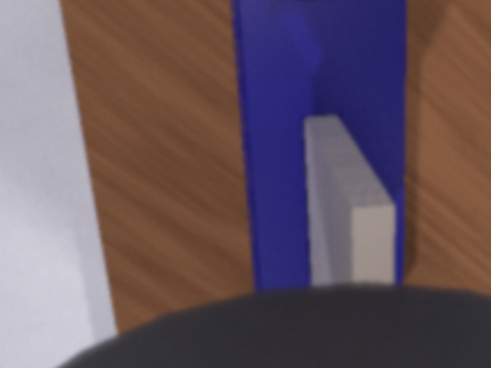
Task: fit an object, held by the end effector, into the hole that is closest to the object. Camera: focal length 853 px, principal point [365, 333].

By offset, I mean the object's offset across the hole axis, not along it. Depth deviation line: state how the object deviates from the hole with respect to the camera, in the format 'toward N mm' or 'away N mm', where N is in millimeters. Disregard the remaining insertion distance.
toward 3 mm

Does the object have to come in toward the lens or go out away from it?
out

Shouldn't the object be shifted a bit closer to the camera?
No
